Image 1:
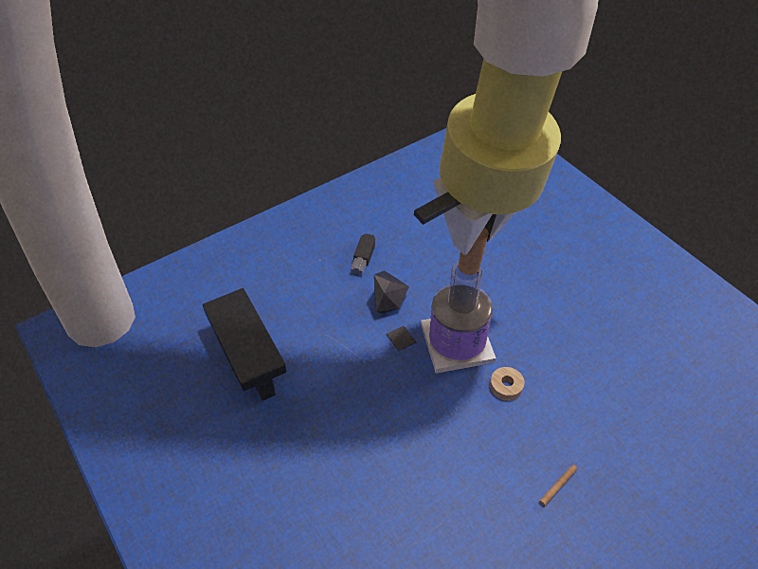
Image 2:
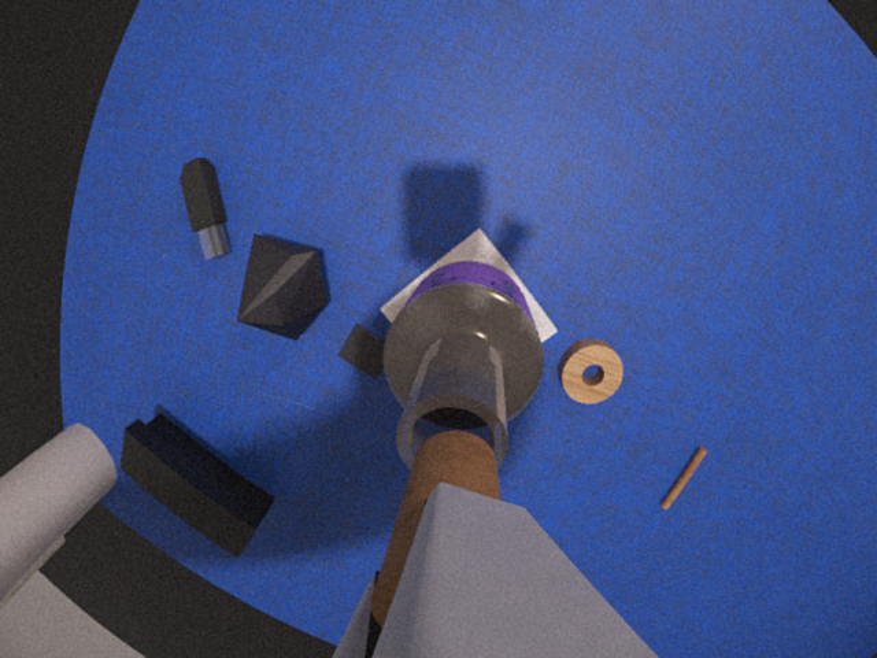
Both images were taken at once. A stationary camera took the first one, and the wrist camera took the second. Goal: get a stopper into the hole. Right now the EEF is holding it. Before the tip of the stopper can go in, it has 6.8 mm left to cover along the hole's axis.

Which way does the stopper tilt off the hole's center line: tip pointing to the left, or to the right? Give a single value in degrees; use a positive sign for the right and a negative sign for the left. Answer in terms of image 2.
-1
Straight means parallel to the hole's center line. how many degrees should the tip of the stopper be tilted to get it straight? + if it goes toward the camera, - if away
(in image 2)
+4°
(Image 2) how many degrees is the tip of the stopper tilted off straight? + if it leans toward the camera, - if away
-4°
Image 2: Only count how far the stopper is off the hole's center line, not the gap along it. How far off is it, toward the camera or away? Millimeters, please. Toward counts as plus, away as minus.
-1 mm
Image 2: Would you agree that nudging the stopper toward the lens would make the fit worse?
No
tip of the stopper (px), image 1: (468, 267)
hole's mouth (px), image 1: (466, 271)
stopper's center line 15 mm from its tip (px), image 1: (471, 253)
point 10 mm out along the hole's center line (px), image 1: (468, 263)
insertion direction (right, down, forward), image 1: [0.01, 0.64, 0.77]
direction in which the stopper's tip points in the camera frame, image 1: [-0.05, 0.68, 0.73]
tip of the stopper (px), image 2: (455, 466)
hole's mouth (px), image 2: (451, 444)
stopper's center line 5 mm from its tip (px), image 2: (454, 479)
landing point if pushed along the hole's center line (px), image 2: (457, 447)
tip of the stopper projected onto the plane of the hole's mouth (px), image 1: (468, 272)
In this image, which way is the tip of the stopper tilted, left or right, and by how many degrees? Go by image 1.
Left, 2 degrees
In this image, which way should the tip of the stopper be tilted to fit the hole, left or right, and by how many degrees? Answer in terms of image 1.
Right, 2 degrees
